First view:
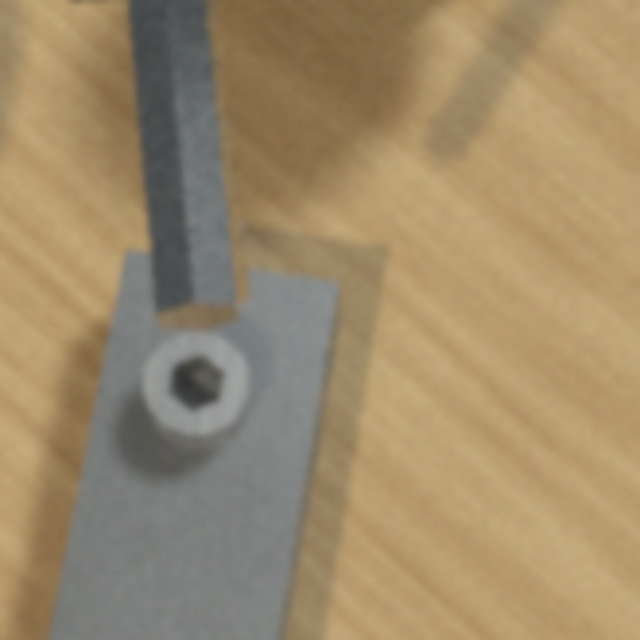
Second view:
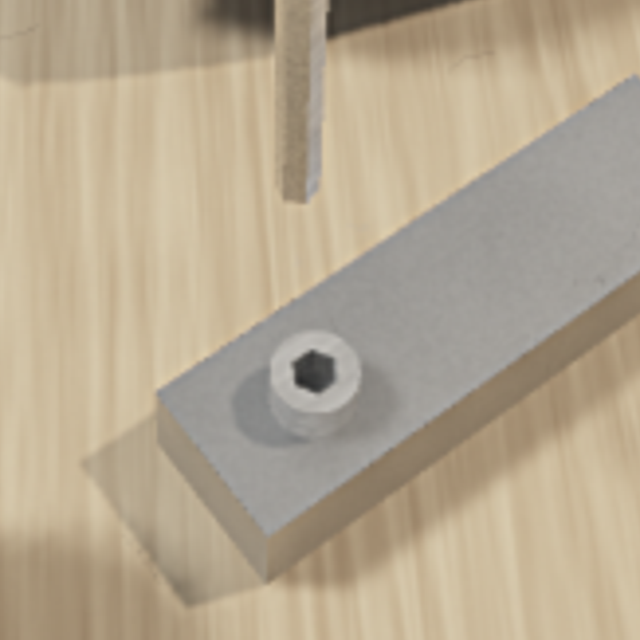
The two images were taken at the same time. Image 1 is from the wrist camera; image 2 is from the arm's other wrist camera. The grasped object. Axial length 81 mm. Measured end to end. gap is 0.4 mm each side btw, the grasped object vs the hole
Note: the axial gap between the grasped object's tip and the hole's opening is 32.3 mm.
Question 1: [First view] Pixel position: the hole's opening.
(196, 382)
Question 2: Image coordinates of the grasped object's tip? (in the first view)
(225, 288)
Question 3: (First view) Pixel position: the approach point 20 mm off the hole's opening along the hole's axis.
(182, 323)
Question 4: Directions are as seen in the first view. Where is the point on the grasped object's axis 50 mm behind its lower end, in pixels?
(185, 39)
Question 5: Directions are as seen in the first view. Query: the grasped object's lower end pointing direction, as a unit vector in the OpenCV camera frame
[0.08, 0.35, 0.93]
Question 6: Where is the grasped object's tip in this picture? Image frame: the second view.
(297, 187)
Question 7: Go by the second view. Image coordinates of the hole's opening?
(315, 371)
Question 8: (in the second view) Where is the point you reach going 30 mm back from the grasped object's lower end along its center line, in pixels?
(300, 6)
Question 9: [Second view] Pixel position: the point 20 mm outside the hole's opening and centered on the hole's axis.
(321, 280)
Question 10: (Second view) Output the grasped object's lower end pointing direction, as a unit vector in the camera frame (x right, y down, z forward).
[0.00, 0.61, 0.80]
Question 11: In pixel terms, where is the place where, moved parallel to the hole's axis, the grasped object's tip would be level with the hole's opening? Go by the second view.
(290, 343)
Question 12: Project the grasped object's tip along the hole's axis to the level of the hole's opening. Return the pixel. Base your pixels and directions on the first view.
(242, 388)
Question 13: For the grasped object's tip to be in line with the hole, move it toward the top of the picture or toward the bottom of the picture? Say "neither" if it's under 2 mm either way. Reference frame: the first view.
neither
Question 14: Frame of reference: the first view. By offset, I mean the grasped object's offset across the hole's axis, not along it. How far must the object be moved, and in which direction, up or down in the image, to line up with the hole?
1 mm up
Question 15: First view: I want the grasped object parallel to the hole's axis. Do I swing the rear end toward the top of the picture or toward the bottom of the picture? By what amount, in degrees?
down, 1.4°
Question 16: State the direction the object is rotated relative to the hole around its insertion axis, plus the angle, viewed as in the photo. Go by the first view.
counterclockwise, 15.7°
